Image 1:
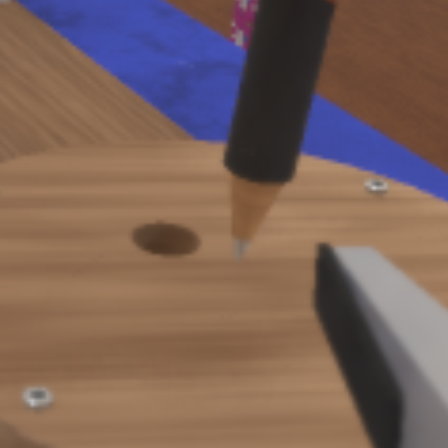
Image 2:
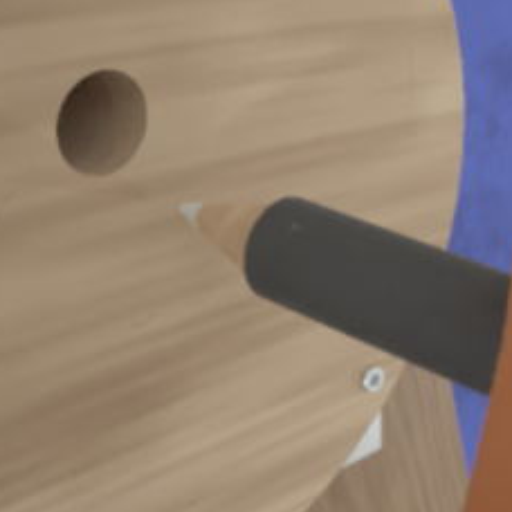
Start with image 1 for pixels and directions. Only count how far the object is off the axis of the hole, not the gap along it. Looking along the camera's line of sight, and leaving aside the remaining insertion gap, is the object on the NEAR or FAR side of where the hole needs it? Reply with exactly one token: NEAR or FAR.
NEAR
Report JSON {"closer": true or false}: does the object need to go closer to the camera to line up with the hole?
{"closer": false}
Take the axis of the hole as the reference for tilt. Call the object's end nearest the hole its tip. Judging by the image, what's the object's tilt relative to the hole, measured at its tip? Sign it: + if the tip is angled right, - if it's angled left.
-4.7°
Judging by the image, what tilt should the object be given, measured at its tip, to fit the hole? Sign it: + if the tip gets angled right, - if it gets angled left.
4.7°
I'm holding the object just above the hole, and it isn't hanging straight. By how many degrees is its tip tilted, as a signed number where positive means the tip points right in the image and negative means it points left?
-4.7°
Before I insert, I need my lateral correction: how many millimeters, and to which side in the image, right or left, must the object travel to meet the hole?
13.3 mm, left
